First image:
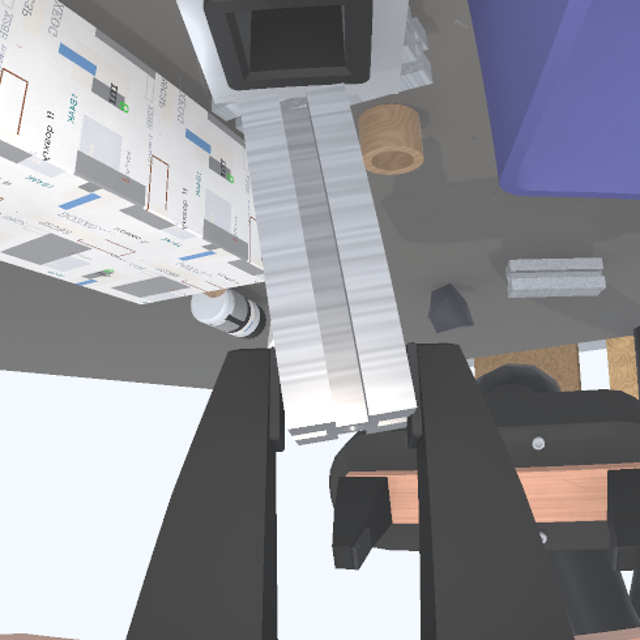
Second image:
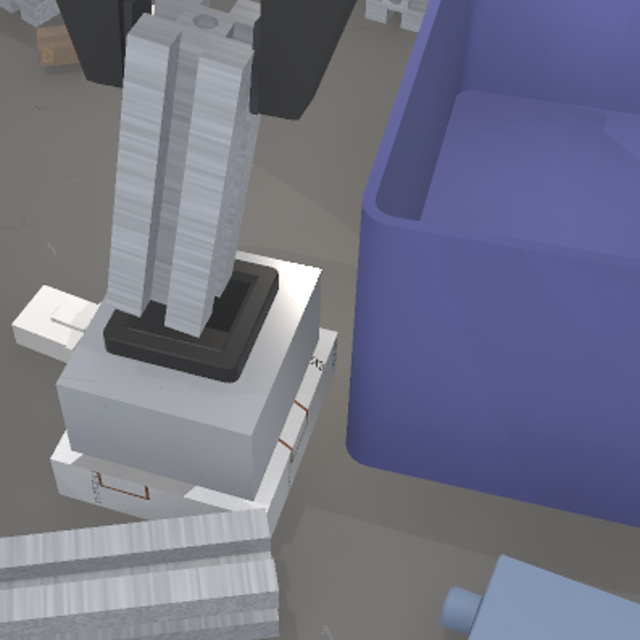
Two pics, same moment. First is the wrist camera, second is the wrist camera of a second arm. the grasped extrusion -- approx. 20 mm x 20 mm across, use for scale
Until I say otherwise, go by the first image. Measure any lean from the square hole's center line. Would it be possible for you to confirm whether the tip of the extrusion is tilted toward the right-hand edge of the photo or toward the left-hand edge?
It is tilted toward the left-hand edge.
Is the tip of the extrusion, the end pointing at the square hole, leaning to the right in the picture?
No
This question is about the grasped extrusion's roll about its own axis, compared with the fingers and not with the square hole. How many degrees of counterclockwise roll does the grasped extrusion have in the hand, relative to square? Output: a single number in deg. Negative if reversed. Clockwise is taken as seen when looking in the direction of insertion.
0
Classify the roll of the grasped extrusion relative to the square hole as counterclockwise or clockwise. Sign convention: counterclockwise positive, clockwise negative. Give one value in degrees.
0
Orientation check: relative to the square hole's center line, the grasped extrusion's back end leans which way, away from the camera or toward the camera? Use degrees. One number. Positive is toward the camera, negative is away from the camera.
6
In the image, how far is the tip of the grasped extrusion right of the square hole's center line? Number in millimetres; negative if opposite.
0
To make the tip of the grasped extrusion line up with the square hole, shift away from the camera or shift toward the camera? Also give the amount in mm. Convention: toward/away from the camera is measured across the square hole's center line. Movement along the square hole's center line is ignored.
toward, 9 mm
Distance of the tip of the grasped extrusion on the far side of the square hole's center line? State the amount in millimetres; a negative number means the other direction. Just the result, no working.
9
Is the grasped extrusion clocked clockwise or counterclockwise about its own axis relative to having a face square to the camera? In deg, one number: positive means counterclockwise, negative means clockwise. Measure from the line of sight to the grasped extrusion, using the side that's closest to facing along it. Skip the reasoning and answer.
-1
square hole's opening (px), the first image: (293, 45)
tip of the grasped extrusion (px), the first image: (296, 121)
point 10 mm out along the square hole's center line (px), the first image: (294, 84)
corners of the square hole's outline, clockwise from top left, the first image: (233, 17), (344, 9), (345, 71), (249, 77)
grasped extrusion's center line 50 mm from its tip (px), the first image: (339, 355)
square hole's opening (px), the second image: (191, 301)
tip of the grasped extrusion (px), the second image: (170, 289)
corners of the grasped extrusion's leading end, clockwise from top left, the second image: (143, 245), (231, 275), (198, 337), (106, 305)
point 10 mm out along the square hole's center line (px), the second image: (189, 269)
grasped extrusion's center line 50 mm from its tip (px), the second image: (197, 85)
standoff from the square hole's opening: 13 mm
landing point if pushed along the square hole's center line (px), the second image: (174, 331)
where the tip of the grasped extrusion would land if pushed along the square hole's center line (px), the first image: (295, 71)
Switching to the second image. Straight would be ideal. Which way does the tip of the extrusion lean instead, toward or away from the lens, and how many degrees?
Toward the lens, 2°
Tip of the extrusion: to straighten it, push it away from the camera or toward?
Away
